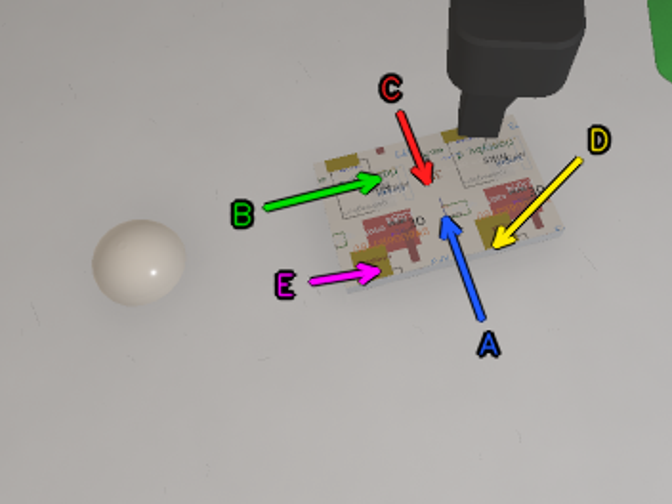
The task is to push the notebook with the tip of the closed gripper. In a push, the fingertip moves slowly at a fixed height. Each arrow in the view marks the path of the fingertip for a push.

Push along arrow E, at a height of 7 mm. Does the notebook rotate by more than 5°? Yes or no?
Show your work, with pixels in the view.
The push goes from [312, 281] to [376, 271].
In the view, it goes mostly right.
The center of mass is at [434, 199].
The push's line passes below the center of mass.
Pushing right, below the center of mass, turns it counterclockwise.
Answer: Yes
